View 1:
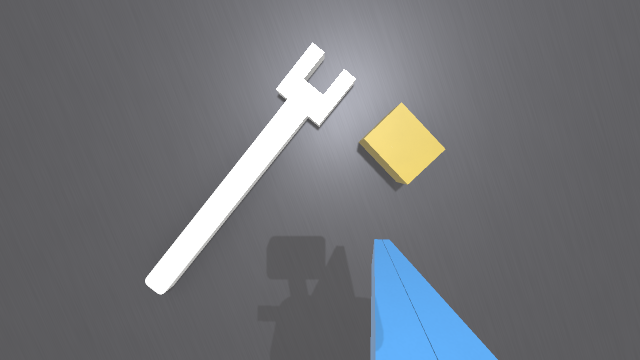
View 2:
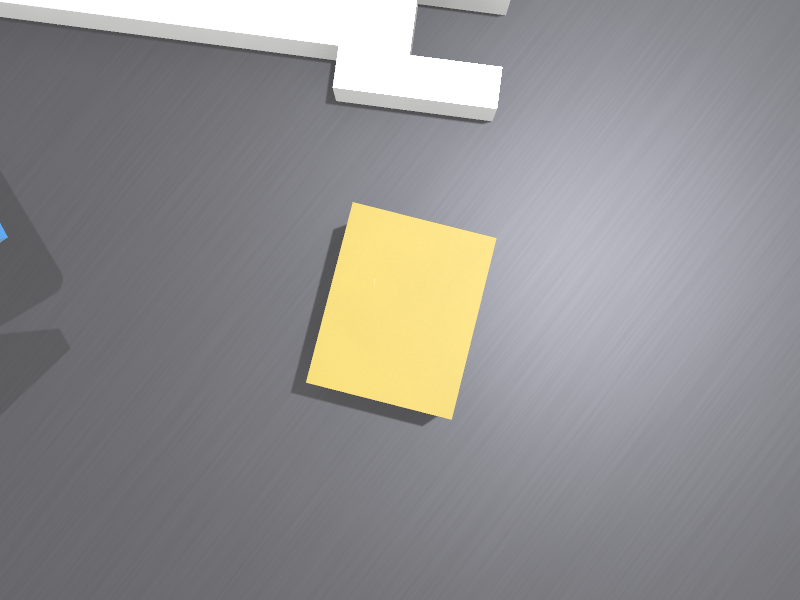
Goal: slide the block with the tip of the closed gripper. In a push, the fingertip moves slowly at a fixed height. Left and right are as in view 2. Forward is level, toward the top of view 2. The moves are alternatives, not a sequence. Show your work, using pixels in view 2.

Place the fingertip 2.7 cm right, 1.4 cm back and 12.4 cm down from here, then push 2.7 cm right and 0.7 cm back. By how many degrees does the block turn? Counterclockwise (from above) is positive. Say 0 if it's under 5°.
Center of mass: [401, 312]
Path: [260, 334] to [343, 355]
Looking along the push, its line passes 1.8 cm right of the center of mass.
Pushing on the right turns it counterclockwise.
Answer: 16

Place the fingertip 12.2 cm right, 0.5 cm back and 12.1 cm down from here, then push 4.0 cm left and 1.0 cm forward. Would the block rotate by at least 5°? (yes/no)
Center of mass: [401, 312]
Path: [553, 306] to [430, 275]
Looking along the push, its line passes 1.4 cm right of the center of mass.
Pushing on the right turns it counterclockwise.
Answer: yes

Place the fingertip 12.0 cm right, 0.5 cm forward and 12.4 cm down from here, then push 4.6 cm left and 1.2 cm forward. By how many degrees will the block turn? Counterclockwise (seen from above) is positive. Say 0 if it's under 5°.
Center of mass: [401, 312]
Path: [545, 276] to [406, 241]
Looking along the push, its line passes 2.4 cm right of the center of mass.
Pushing on the right turns it counterclockwise.
Answer: 51

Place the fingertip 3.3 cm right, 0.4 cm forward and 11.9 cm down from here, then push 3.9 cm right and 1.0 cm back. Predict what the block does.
Center of mass: [401, 312]
Path: [276, 280] to [396, 310]
The line of the push goes through the center of mass.
That leaves almost no lever to turn it.
Answer: It slides along with almost no turn.

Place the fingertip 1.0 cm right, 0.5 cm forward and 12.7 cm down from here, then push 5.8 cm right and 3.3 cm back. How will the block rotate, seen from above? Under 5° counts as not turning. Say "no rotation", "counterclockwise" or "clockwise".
Center of mass: [401, 312]
Path: [213, 277] to [386, 376]
Looking along the push, its line passes 2.0 cm right of the center of mass.
Pushing on the right turns it counterclockwise.
Answer: counterclockwise

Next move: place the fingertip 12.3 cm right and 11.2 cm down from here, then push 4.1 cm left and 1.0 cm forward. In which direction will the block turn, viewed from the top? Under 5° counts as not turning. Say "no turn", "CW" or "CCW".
Center of mass: [401, 312]
Path: [561, 290] to [431, 257]
Looking along the push, its line passes 1.9 cm right of the center of mass.
Pushing on the right turns it counterclockwise.
Answer: CCW
